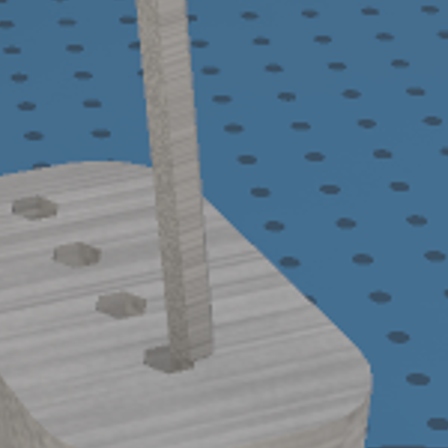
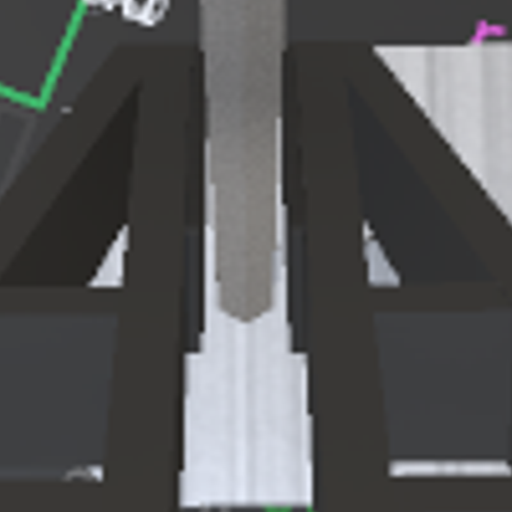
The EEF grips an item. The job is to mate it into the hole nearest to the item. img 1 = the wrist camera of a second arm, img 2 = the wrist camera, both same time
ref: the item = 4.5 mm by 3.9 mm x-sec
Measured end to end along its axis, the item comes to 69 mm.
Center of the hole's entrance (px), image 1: x=169, y=358
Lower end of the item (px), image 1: x=192, y=350
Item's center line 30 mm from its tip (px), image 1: x=166, y=57
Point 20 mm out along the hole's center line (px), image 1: x=183, y=163
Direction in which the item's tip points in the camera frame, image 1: [0.15, 0.78, 0.61]
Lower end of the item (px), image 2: x=245, y=294
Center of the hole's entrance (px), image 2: x=246, y=262
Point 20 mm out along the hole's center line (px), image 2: x=240, y=230
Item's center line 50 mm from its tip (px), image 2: x=243, y=67
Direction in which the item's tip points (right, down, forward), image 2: [0.00, 0.31, 0.95]
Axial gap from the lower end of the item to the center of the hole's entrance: 0 mm
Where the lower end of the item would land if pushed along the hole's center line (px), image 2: x=245, y=294
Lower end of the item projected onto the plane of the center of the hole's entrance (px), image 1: x=192, y=354
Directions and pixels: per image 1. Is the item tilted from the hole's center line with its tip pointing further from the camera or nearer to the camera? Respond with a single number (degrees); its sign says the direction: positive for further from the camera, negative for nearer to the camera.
3
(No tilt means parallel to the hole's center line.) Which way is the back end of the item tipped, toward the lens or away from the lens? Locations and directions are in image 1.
Toward the lens
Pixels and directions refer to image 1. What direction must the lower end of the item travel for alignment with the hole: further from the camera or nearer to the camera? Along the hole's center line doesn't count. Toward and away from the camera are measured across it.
Nearer
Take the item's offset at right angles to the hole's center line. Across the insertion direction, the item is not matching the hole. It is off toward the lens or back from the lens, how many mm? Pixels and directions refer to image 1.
Back from the lens, 1 mm.
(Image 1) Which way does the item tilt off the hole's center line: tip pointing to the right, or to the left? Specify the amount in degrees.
Right, 8 degrees
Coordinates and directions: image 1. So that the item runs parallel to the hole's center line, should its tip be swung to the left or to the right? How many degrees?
Left, 8 degrees
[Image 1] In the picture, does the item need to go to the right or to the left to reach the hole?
It needs to go to the left.
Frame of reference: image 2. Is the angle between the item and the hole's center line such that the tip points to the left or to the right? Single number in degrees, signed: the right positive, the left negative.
-1
